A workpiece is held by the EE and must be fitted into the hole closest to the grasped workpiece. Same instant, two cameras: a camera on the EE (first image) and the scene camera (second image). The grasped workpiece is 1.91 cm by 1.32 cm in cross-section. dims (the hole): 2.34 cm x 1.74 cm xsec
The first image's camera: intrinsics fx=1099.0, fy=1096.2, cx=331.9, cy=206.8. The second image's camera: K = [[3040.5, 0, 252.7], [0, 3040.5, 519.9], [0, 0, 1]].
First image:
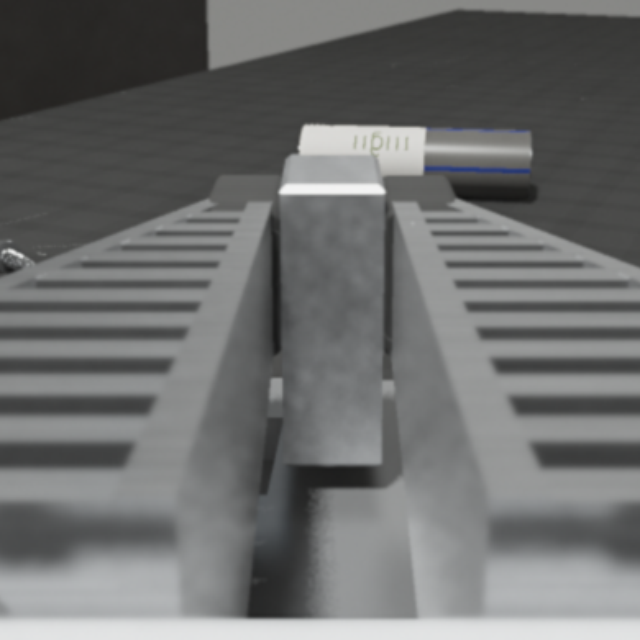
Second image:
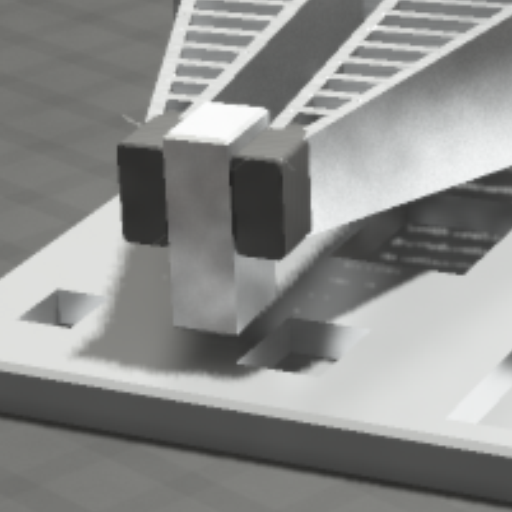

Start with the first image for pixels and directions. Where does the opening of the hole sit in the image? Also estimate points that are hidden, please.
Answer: (216, 452)
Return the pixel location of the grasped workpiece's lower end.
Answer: (332, 436)
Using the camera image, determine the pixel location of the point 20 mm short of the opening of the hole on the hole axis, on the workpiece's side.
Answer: (212, 323)
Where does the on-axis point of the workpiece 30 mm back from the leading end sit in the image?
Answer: (332, 236)
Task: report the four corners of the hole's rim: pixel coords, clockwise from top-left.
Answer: (172, 414), (284, 417), (267, 495), (139, 491)
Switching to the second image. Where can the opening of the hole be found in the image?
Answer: (303, 346)
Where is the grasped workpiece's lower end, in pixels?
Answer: (225, 315)
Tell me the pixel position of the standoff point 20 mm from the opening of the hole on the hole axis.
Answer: (299, 248)
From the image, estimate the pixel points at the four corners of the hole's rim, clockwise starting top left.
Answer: (235, 363), (289, 317), (371, 329), (319, 377)
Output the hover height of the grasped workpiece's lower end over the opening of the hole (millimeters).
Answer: 3 mm
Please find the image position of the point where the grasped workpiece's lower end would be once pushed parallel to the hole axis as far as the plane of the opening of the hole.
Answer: (226, 331)
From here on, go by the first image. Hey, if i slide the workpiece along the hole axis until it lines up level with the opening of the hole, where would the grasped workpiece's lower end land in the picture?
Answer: (332, 458)
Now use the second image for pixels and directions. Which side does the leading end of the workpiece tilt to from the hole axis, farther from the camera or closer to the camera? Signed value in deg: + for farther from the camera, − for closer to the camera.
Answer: 0.0
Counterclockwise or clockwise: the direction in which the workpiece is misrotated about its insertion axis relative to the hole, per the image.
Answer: counterclockwise
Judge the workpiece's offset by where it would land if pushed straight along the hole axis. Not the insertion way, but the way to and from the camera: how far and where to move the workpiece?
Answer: 9 mm closer to the camera
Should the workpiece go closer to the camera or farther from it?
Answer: Closer
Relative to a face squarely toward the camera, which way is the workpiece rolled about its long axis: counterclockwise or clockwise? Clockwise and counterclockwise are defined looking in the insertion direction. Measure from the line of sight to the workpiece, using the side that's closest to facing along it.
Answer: clockwise
